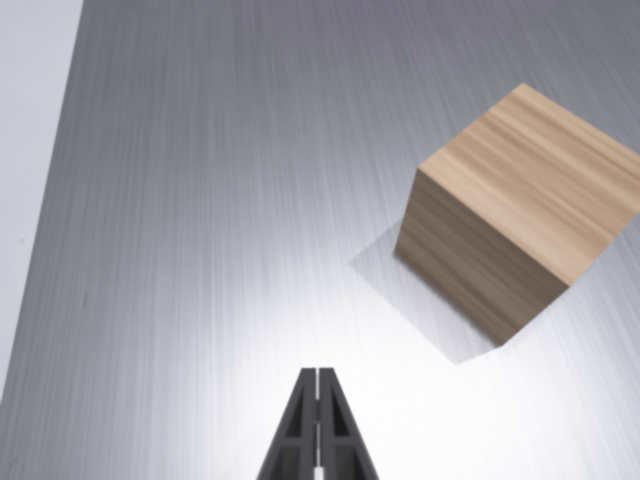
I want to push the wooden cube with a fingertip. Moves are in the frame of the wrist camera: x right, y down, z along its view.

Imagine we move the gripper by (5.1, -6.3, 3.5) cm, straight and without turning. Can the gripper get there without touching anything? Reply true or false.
false

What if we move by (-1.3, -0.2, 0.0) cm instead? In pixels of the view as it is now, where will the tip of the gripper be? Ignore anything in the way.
(267, 377)
